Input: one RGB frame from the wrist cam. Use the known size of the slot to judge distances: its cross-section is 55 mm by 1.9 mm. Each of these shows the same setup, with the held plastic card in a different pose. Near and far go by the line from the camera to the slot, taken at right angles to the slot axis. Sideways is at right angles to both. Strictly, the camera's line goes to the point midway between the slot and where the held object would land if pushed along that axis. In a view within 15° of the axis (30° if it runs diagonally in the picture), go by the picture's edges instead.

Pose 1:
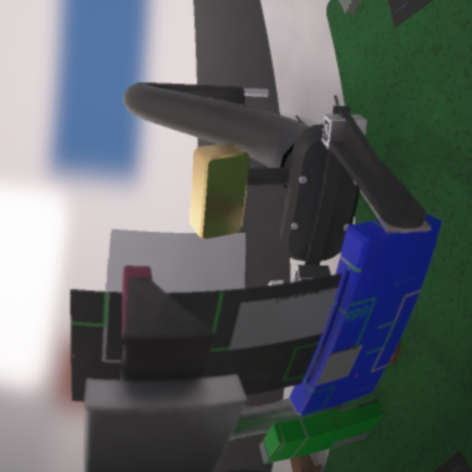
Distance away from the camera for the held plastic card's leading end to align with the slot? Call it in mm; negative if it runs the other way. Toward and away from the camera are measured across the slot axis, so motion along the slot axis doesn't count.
0.0
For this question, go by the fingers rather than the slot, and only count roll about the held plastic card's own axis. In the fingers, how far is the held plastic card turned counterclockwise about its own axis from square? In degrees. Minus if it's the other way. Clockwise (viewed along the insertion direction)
0
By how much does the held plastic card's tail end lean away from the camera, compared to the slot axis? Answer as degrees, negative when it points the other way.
0
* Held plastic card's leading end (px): (321, 334)
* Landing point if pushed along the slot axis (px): (327, 333)

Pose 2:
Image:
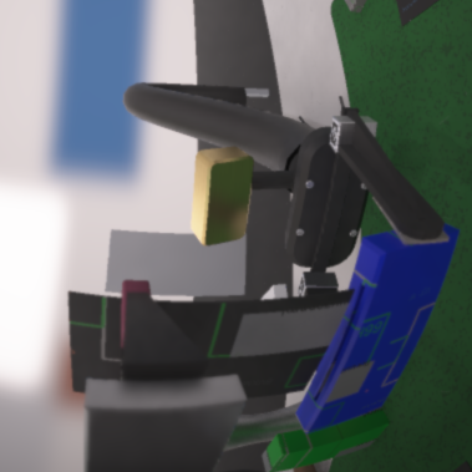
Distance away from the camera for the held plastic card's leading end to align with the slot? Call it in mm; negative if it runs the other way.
-2.1
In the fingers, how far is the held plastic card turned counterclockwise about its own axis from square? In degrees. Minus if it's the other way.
-6
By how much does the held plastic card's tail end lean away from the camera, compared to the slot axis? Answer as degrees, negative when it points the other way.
4
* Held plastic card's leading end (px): (328, 346)
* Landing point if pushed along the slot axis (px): (333, 345)

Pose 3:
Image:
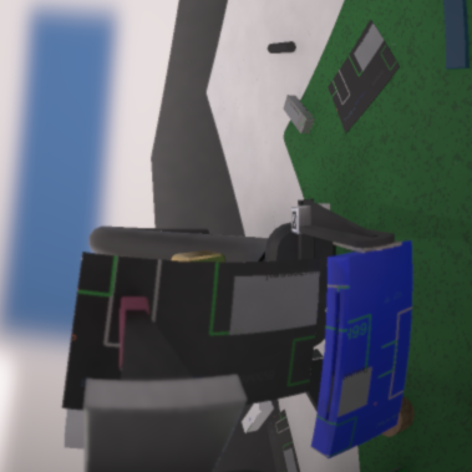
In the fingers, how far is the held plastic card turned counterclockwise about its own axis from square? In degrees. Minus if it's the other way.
28
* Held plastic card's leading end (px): (315, 327)
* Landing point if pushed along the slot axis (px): (330, 322)

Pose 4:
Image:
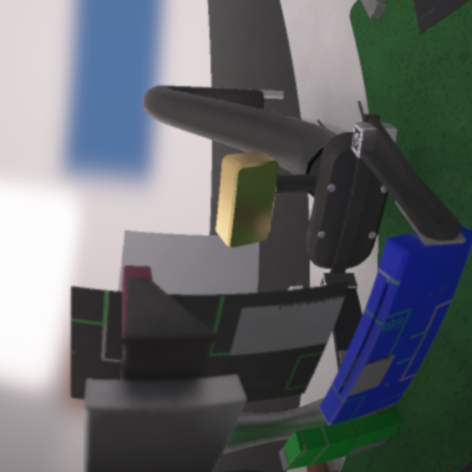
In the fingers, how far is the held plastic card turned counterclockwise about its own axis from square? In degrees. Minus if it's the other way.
0
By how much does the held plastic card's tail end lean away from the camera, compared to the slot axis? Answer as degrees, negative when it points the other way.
1
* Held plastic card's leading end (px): (326, 344)
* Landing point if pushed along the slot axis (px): (362, 335)

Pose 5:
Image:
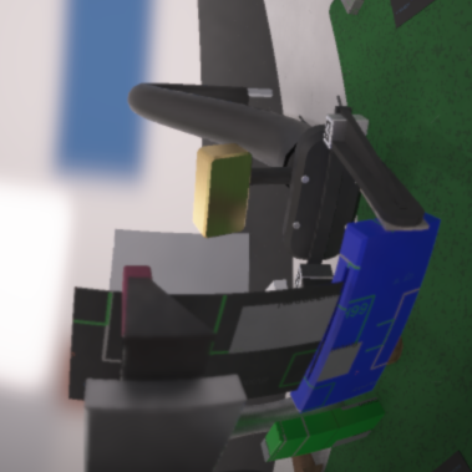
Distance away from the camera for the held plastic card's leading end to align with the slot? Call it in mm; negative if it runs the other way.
0.1
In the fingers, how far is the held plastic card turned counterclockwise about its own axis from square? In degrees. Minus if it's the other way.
0
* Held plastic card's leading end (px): (320, 342)
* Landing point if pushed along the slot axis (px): (328, 340)

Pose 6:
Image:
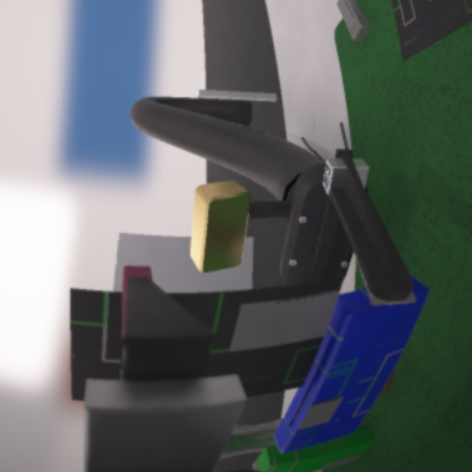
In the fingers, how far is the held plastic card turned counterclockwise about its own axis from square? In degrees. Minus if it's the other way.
0
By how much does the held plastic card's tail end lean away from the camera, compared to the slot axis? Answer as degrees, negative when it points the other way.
0
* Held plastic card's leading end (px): (323, 337)
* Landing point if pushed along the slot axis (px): (326, 336)

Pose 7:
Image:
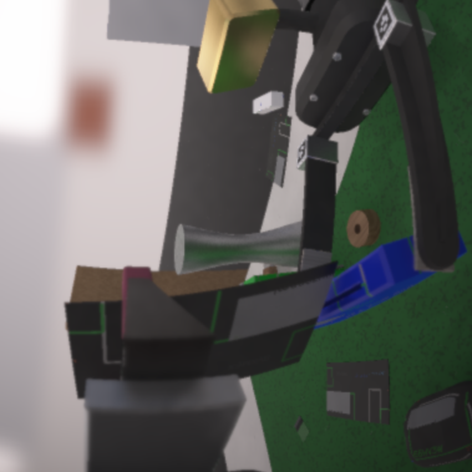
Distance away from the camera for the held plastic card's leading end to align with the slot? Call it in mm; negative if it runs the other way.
0.3
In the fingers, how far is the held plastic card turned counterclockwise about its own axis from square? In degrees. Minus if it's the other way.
-7
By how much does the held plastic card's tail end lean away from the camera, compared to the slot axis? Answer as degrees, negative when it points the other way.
-1
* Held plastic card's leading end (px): (318, 317)
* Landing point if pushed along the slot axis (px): (320, 316)

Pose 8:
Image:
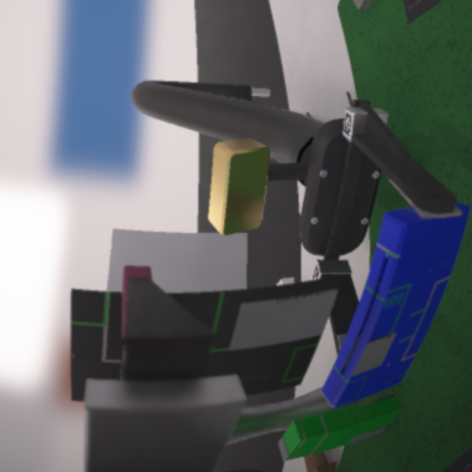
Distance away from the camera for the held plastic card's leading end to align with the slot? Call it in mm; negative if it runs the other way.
-6.1
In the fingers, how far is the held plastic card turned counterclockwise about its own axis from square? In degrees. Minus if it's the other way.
0
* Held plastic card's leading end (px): (321, 336)
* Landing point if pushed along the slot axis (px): (354, 327)
